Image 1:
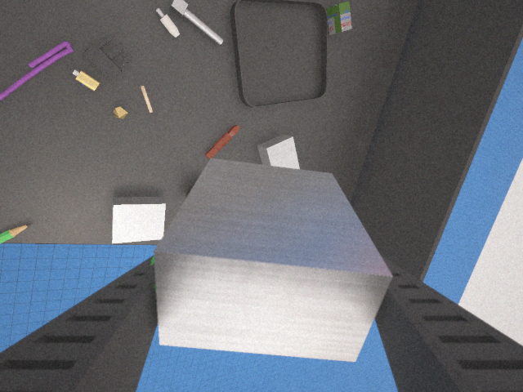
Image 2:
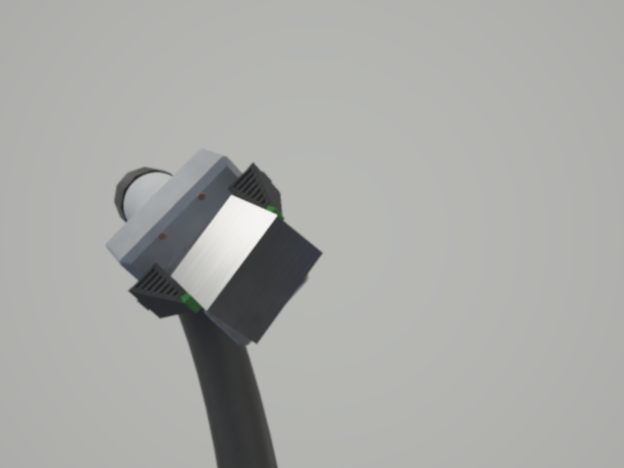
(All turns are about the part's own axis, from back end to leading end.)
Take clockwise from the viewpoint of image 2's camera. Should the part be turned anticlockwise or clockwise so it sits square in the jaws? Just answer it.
Clockwise
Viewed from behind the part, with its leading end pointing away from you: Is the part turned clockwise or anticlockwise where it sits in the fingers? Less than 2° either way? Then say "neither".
Clockwise
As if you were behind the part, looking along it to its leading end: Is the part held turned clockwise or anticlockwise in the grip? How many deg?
7.5° clockwise
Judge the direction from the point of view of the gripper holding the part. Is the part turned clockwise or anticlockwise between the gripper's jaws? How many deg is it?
7.5° clockwise
